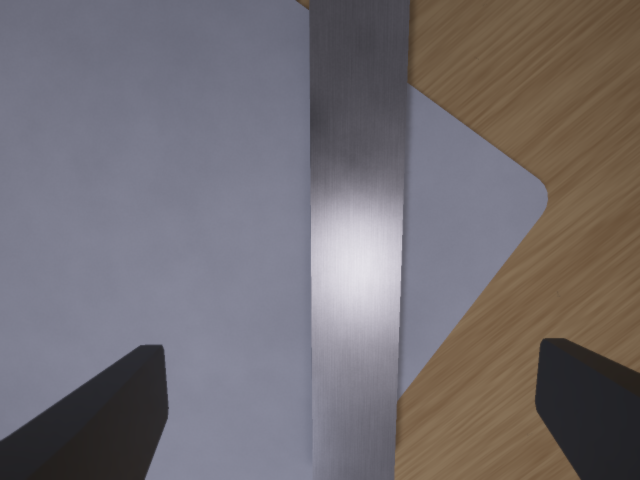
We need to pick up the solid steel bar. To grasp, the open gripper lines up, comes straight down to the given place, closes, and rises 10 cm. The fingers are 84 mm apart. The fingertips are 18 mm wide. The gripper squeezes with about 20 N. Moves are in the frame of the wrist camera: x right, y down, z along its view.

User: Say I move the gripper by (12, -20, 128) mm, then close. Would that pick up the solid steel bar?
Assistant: Yes.

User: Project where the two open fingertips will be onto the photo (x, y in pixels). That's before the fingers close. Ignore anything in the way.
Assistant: (273, 264) and (449, 262)
